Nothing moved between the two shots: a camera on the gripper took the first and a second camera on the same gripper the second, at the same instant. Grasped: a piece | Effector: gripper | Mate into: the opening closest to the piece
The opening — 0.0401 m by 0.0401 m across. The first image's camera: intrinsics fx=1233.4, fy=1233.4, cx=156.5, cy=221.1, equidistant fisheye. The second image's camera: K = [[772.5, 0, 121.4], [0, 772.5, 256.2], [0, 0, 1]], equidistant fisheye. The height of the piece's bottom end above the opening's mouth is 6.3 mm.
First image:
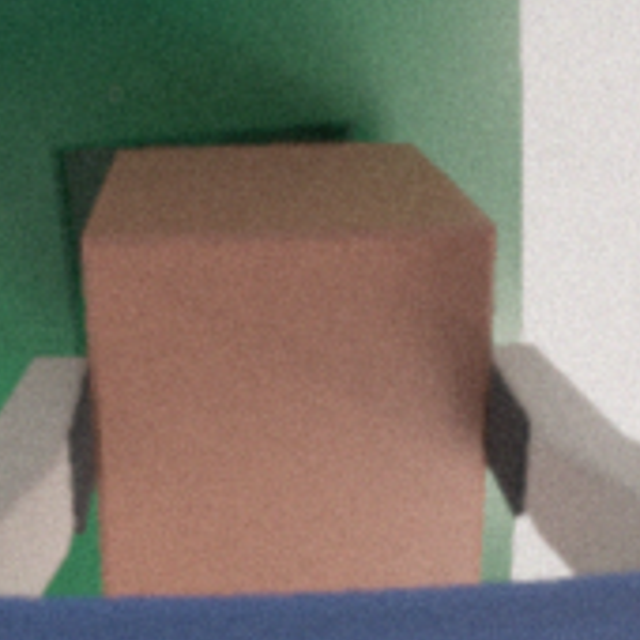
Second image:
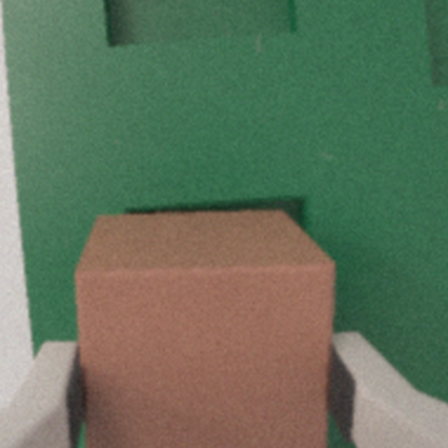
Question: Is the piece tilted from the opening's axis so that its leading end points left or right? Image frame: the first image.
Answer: Right
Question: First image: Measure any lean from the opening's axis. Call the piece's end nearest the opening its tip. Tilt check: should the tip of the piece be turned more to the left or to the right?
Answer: left
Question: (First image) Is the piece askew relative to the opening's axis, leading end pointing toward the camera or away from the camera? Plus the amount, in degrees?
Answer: Away, 6°
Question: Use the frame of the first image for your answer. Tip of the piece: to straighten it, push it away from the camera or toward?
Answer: Toward
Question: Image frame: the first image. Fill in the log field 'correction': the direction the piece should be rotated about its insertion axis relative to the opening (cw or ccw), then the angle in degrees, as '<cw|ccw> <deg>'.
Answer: ccw 3
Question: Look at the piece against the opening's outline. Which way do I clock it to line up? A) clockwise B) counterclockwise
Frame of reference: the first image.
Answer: B
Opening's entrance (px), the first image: (214, 276)
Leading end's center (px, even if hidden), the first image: (268, 287)
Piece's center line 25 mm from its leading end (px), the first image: (279, 344)
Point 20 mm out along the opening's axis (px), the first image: (224, 331)
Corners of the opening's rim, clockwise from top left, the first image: (57, 153), (348, 126), (358, 388), (90, 414)
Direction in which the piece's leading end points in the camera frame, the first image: [0.04, -0.22, 0.97]
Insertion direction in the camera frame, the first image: [-0.02, -0.31, 0.95]
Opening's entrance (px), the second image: (223, 293)
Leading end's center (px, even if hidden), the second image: (191, 301)
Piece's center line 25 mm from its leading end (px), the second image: (198, 337)
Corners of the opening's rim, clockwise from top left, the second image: (128, 212), (305, 199), (313, 371), (142, 383)
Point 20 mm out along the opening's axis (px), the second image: (226, 310)
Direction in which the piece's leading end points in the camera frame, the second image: [0.04, -0.22, 0.97]
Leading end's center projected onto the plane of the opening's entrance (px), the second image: (192, 296)
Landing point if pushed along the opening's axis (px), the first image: (264, 270)
